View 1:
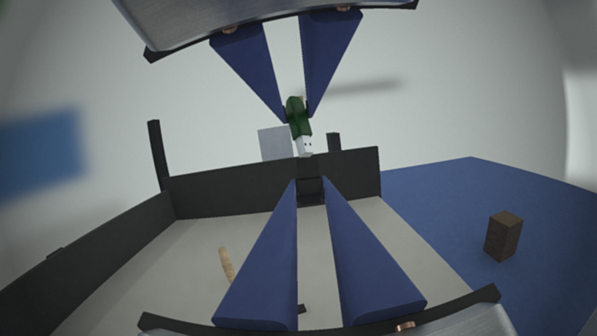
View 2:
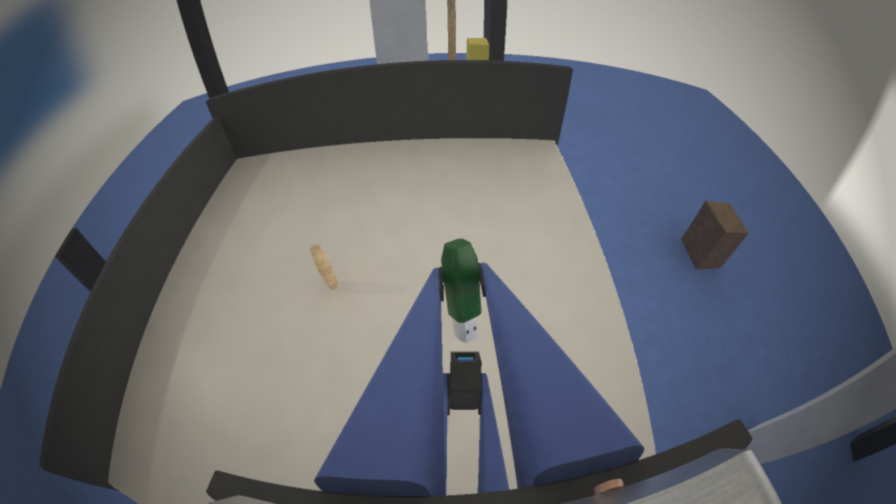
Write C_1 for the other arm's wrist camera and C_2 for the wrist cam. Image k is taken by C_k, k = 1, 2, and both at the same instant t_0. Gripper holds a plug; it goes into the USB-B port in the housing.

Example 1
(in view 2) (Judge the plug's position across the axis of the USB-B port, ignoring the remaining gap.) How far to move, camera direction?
2.1 mm toward the camera.

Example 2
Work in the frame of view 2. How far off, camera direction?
2.1 mm too far from the camera.

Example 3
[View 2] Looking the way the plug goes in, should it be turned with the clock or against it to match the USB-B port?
With it

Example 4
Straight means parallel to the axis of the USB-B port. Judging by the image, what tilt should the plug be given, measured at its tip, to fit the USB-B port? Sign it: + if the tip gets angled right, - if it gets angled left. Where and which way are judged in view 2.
-6°

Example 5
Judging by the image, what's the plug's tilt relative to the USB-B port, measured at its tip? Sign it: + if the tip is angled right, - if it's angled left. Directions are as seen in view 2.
6°

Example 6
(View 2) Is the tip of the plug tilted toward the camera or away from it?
away

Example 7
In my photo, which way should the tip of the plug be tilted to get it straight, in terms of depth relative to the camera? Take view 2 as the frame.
Toward the camera
